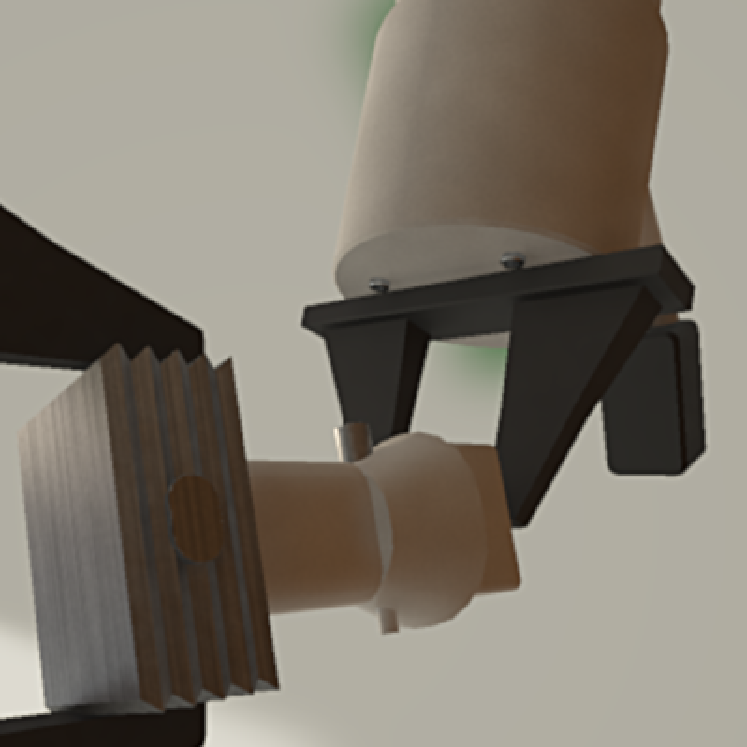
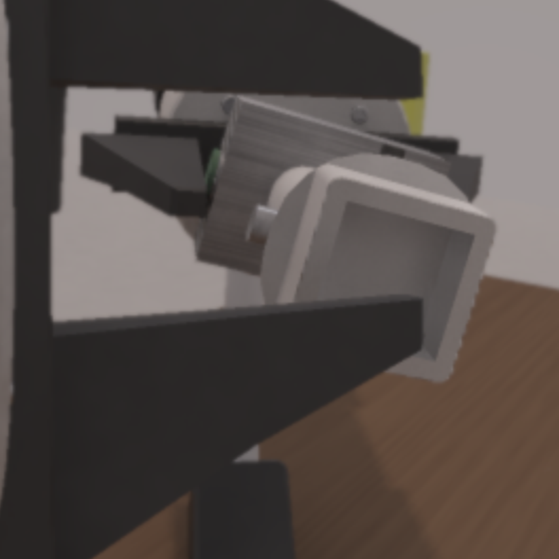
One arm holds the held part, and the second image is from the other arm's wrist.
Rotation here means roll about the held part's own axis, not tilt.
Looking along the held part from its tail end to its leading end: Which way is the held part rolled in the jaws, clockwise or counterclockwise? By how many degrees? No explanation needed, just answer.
Counterclockwise, 12 degrees
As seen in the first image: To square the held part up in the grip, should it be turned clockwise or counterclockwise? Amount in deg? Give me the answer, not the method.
Clockwise, 12 degrees
